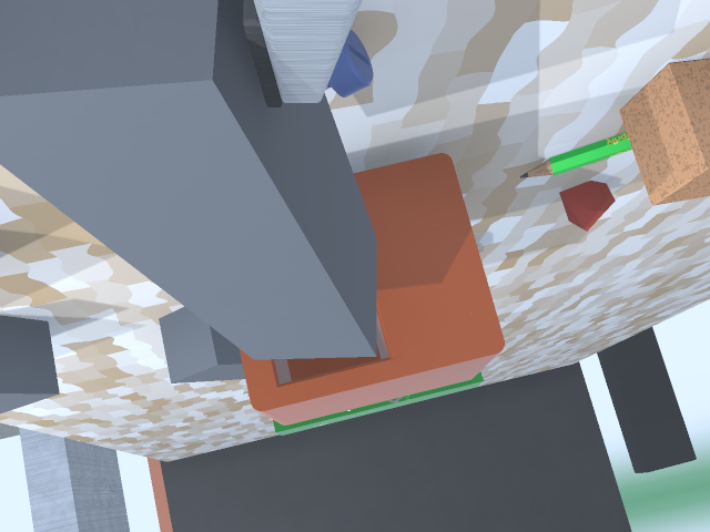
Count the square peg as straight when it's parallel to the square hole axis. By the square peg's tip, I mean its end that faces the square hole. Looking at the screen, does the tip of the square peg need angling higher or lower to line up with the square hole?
Higher
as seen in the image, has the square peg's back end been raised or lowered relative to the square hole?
it's been raised.
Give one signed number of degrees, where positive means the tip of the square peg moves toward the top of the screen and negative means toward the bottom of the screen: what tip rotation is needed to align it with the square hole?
4.1
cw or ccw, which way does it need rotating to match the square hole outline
ccw
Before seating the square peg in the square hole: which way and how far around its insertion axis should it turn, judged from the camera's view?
counterclockwise 13.8°
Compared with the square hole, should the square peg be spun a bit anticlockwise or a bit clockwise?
anticlockwise
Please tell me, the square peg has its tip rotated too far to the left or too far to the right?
Too far to the right.
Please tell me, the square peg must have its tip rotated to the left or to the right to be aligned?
To the left.
